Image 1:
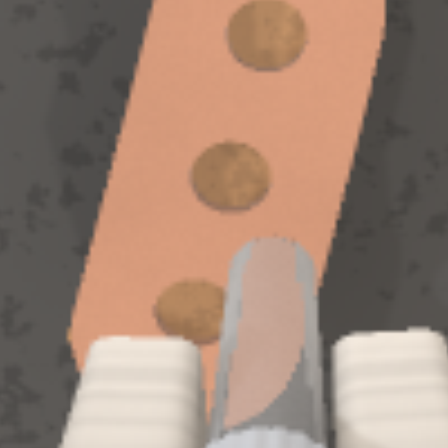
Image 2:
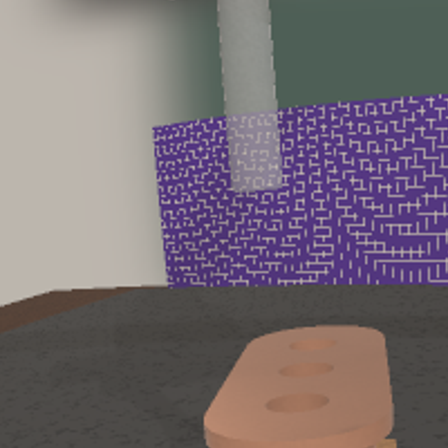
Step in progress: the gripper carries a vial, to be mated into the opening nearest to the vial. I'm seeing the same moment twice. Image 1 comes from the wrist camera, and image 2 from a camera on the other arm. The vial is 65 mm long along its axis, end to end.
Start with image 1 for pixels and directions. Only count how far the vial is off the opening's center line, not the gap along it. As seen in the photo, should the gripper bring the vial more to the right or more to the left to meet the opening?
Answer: It should bring it more to the left.

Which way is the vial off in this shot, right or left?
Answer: It's off to the right.

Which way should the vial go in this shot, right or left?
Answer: It should go left.

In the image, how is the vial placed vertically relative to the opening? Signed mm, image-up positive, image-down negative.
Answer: -2.6 mm

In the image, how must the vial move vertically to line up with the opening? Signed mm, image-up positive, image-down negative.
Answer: +2.6 mm
